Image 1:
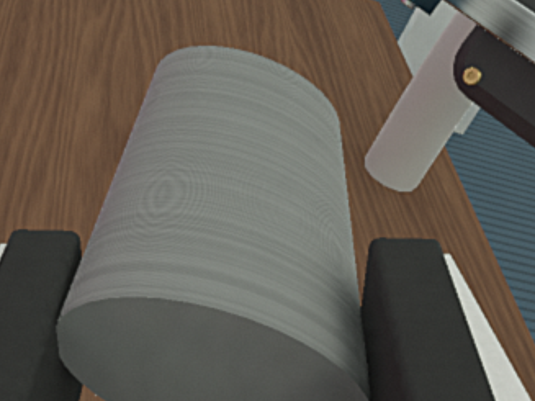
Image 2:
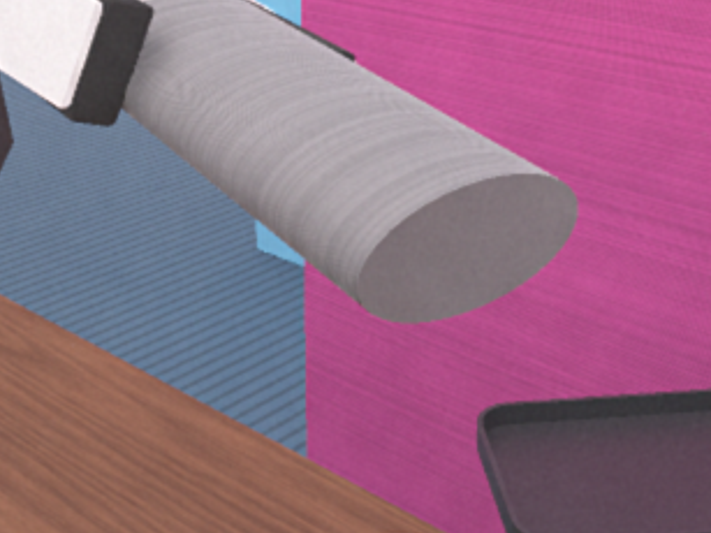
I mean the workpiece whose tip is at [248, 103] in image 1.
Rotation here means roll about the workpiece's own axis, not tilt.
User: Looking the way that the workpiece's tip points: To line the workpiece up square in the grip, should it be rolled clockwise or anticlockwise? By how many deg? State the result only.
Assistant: 20.0 degrees anticlockwise
